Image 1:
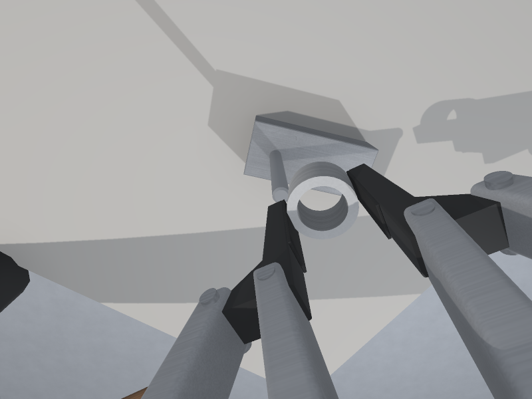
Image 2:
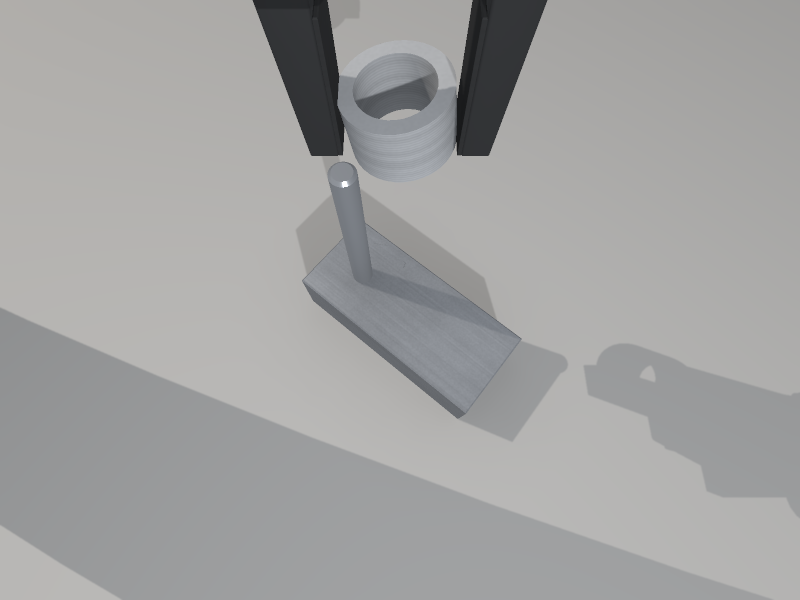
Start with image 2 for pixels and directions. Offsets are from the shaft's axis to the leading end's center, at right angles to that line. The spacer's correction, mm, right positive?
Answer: -15.2 mm

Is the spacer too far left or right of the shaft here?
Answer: right

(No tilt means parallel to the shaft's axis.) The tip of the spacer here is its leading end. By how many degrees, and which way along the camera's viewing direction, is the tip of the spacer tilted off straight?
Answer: 2° toward the camera

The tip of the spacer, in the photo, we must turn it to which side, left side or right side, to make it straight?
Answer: left
